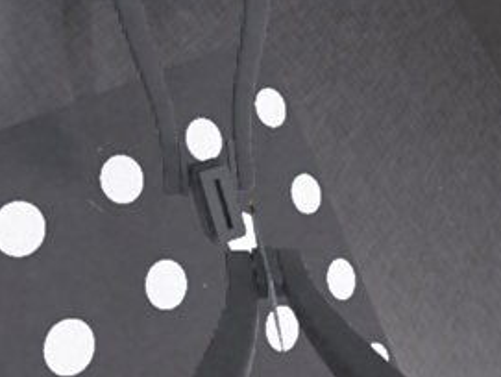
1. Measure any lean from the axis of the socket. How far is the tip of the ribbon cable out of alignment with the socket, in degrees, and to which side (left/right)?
8.7 degrees, right
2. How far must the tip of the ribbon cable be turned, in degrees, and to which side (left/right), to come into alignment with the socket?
8.7 degrees, left
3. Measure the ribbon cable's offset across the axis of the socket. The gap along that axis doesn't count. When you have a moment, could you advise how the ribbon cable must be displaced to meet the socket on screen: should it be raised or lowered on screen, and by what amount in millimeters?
Raised, 3 mm
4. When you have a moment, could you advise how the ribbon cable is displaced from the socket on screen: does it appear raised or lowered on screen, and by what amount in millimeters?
Lowered, 3 mm
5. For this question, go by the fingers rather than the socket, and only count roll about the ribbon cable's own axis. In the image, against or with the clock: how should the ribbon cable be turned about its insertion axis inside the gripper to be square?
with the clock
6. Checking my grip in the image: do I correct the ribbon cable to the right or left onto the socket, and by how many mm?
Left, 3 mm
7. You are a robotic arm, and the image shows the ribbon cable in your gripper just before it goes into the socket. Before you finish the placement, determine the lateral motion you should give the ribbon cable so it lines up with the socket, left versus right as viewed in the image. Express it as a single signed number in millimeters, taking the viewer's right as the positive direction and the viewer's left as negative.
-3 mm
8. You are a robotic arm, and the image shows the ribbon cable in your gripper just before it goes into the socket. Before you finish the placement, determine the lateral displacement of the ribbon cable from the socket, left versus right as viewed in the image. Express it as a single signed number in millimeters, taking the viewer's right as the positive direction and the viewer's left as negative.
+3 mm
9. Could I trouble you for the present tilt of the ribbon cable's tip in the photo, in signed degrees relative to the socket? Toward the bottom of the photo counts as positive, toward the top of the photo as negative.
-13.0°
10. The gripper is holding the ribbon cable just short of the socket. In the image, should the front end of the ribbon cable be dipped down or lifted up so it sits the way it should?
down
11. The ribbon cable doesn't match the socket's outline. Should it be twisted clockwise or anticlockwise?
anticlockwise
